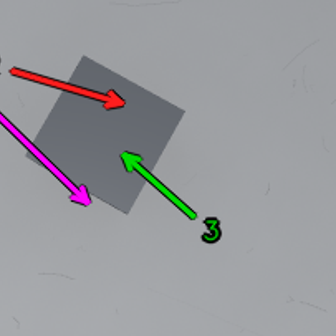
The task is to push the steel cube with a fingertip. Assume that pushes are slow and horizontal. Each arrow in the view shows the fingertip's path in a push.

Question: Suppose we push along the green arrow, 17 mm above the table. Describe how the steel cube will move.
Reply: It slides along with almost no turn.
